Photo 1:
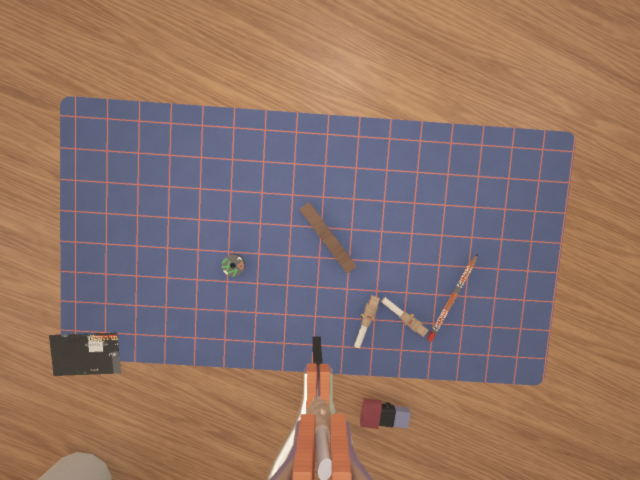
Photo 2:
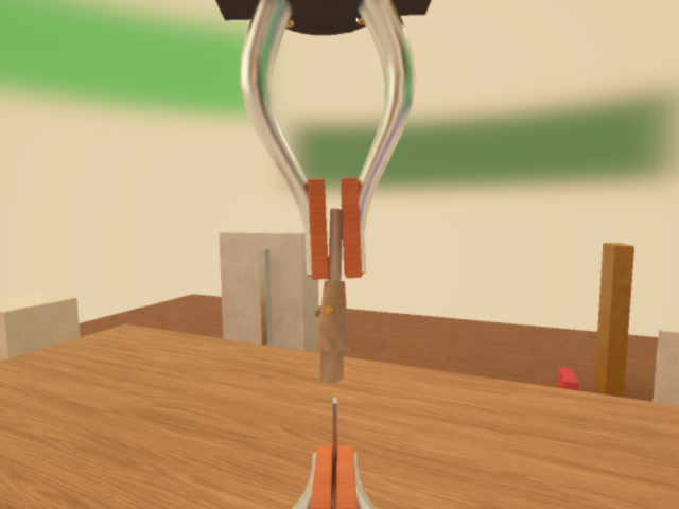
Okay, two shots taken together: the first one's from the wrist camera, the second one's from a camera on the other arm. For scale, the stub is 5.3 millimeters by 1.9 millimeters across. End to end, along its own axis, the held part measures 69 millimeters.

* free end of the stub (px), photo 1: (318, 400)
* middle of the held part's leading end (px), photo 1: (317, 407)
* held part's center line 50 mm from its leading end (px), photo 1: (322, 446)
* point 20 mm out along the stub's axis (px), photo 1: (319, 418)
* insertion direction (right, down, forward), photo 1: [-0.02, -0.03, 1.00]
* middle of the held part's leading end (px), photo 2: (331, 379)
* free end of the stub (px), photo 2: (334, 400)
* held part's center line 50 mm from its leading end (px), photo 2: (335, 254)
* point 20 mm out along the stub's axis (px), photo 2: (334, 350)
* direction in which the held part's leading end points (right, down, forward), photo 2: [-0.03, 0.99, -0.13]
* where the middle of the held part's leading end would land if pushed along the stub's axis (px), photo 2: (331, 400)
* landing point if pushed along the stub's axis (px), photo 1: (316, 400)

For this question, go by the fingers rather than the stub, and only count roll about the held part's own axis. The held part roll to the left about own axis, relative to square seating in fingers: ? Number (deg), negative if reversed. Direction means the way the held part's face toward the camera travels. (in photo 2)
17

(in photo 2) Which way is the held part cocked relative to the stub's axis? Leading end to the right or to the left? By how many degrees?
left, 2°

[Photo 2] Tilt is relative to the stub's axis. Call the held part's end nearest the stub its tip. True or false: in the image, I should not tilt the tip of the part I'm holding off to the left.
True

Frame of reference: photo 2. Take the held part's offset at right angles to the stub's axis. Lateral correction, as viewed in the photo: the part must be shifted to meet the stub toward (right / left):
Right

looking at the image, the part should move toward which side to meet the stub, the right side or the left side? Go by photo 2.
the right side

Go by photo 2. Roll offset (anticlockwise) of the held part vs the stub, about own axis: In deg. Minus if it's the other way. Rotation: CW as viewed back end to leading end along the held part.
-16

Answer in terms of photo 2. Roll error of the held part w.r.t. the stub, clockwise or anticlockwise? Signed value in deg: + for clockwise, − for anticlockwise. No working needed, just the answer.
16

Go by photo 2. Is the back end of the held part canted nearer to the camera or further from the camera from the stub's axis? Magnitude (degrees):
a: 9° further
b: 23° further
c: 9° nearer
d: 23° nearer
a
